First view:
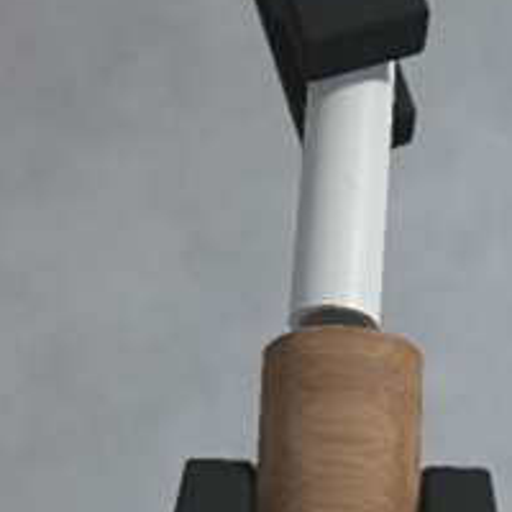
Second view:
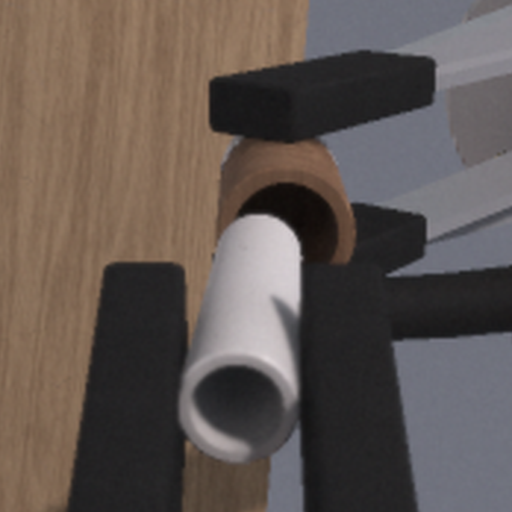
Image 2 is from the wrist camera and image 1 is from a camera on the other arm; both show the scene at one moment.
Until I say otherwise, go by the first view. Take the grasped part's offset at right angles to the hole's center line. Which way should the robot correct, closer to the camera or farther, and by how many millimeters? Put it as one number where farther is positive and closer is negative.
-3.8 mm

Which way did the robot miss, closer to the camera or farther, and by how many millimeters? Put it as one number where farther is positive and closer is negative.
+3.8 mm

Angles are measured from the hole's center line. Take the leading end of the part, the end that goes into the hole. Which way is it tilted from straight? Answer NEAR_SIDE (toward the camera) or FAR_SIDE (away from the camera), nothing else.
NEAR_SIDE

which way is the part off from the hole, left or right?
left

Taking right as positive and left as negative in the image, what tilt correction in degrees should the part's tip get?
2°

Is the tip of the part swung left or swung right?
It's swung left.
